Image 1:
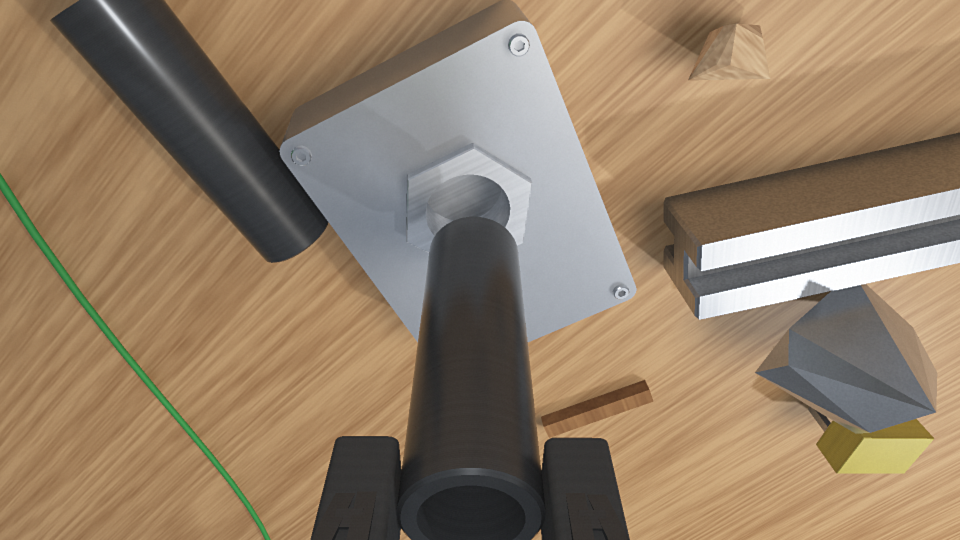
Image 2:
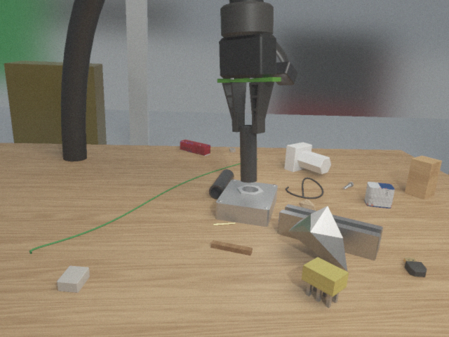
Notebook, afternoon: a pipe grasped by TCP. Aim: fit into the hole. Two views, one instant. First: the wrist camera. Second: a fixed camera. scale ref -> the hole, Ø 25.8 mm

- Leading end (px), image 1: (473, 255)
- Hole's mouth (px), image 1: (468, 213)
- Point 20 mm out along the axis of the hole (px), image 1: (475, 249)
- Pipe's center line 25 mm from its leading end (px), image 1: (473, 308)
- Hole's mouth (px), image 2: (250, 189)
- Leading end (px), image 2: (248, 180)
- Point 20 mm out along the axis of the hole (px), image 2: (251, 177)
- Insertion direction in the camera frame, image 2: [-0.04, 0.95, 0.31]
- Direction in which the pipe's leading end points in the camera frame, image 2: [0.03, 0.97, 0.22]
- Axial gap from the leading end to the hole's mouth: 15.7 mm
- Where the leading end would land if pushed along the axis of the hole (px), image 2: (248, 190)
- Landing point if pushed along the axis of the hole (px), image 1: (468, 227)
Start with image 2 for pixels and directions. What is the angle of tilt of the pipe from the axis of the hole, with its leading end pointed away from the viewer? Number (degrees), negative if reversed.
-5
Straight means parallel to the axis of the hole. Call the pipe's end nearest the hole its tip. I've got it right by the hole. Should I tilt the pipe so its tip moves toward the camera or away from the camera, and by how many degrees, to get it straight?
Tip away from the camera, 5°
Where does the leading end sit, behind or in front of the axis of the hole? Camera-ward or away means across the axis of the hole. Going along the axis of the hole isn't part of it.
In front
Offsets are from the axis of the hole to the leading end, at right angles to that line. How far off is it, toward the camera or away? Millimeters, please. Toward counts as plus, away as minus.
+4.2 mm
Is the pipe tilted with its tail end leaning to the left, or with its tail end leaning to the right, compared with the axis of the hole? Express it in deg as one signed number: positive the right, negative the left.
-5
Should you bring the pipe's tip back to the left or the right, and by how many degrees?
The left, 5°
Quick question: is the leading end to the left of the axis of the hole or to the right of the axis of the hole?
Left
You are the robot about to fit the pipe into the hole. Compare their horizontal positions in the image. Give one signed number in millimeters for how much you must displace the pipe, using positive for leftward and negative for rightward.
-2.9 mm
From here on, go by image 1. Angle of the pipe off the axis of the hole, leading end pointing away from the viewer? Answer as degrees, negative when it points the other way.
3
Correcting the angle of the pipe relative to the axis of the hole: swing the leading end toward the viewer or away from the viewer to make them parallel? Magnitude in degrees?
3 degrees toward
